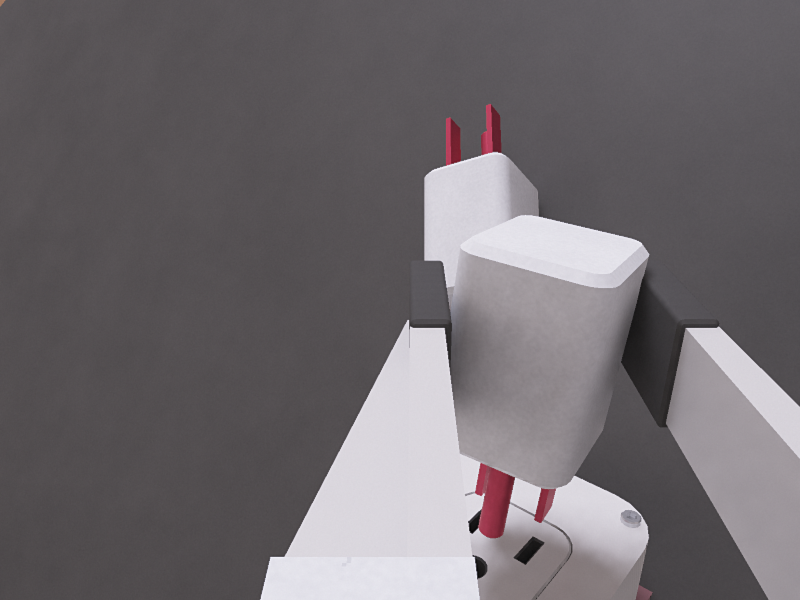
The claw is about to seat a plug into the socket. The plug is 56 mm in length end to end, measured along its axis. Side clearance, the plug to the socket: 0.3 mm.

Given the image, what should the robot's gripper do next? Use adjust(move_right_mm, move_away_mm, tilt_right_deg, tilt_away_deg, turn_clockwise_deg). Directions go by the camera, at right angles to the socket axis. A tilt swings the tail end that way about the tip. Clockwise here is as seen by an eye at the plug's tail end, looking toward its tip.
adjust(-2.2, 0.5, -6, -4, 9)
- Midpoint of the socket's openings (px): (488, 549)
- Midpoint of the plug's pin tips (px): (502, 514)
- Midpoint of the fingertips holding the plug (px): (531, 308)
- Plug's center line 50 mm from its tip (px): (553, 273)
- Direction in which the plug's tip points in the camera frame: [-0.11, 0.92, 0.38]
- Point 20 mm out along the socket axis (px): (494, 470)
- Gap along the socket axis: 10.0 mm
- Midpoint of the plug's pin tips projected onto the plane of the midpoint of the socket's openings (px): (499, 552)
